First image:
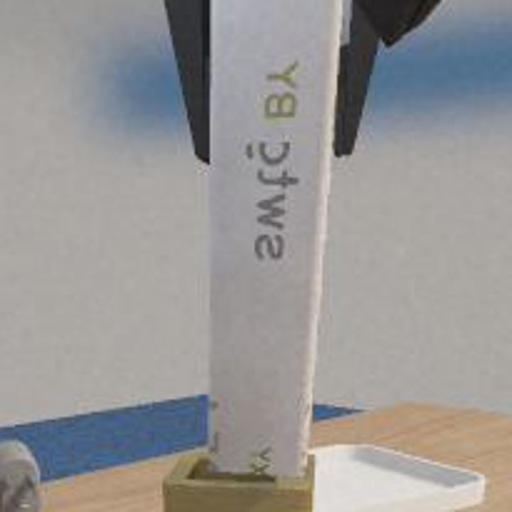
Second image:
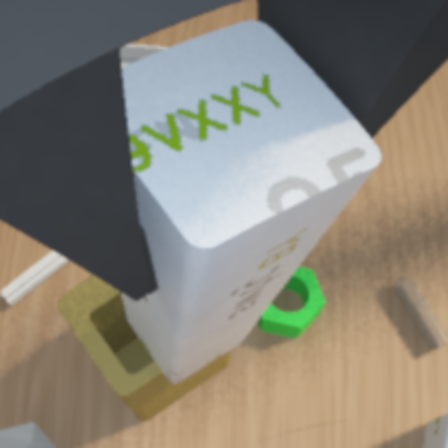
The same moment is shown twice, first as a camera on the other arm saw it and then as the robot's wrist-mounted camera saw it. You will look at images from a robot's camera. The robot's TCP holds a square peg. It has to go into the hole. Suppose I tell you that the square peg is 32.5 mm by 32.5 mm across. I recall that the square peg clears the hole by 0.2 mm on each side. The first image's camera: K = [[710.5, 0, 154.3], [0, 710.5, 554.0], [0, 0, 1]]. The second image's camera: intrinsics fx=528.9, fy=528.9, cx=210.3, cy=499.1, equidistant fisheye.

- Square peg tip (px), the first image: (260, 455)
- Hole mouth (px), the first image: (234, 469)
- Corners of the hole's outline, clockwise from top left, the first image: (199, 458), (280, 460), (275, 482), (184, 479)
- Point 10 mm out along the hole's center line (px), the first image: (234, 443)
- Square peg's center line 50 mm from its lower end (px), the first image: (266, 309)
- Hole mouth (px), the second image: (142, 321)
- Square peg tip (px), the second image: (185, 327)
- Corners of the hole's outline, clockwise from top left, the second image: (86, 315), (154, 269), (201, 330), (130, 377)
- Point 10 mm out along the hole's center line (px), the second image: (138, 312)
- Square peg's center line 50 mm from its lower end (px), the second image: (193, 284)
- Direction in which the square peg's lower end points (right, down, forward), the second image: [-0.10, -0.08, 0.99]
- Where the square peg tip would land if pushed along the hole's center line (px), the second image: (186, 335)
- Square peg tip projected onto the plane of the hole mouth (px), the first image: (259, 481)

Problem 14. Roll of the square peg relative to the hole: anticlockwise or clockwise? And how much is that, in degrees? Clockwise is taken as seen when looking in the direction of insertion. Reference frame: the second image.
Clockwise, 1°

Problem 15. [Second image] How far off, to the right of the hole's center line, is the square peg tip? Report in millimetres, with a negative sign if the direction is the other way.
14.9

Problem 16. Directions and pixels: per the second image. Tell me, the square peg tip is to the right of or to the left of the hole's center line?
Right

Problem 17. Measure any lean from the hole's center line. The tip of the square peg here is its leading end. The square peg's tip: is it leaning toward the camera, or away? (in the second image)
away

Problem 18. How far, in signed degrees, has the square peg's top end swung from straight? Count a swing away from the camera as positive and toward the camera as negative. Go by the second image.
-8°

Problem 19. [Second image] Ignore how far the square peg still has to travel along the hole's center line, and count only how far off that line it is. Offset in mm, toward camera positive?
10.7 mm

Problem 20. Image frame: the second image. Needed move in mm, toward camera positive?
-10.7 mm

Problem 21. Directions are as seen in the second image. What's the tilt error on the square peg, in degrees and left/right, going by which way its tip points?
4° left

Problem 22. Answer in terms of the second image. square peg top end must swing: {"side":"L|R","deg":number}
{"side":"L","deg":4}

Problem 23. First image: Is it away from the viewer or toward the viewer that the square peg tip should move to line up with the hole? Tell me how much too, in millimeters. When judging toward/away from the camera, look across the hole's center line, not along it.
Away, 15.9 mm

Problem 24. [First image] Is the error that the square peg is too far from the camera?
No

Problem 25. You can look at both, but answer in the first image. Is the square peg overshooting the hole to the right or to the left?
right
